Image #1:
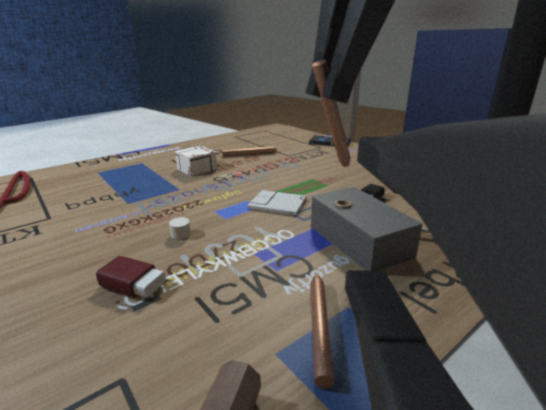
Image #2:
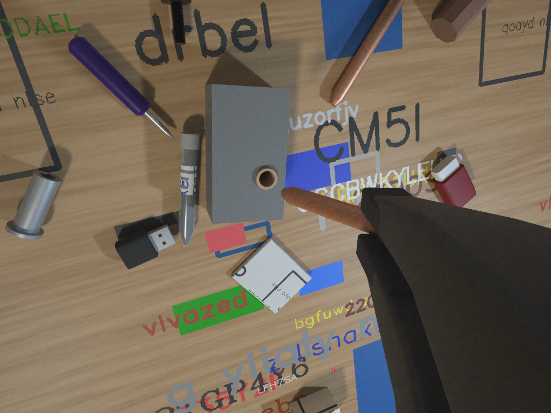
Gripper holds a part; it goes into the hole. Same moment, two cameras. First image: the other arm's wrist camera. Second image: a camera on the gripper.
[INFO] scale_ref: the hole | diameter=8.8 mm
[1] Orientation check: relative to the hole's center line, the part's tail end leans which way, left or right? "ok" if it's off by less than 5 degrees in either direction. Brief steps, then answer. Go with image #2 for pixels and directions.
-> Tip at (284, 192)
30 mm back along its center line: (333, 209)
If it were straight, that would be at (310, 213)
The difference has a component of 25.7 px right
At about 2.34 px/mm, that's 25.7 / 2.34 = 11.0 mm
Its tail end leans asin(11.0 / 30) = 22° that way, so its tip points left
So: Right

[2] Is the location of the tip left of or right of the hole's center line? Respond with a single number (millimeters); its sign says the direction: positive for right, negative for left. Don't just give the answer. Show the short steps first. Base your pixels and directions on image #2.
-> Tip at (284, 192), hole at (267, 179)
Gap along the axis ≈ 29.0 mm
Pushed straight in, it lands at (267, 179)
Its miss has a component of 0.2 px right
Scale that way ≈ 1.79 px/mm
Offset = 0.2 / 1.79 = 0.1 mm
So: 0.1
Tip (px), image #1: (346, 164)
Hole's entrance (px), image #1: (343, 202)
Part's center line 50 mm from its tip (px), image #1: (328, 97)
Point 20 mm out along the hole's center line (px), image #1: (345, 176)
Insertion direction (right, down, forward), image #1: [0.02, 0.91, 0.42]
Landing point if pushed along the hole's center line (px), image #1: (343, 202)

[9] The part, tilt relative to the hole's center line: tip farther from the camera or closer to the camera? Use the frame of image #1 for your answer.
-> Farther
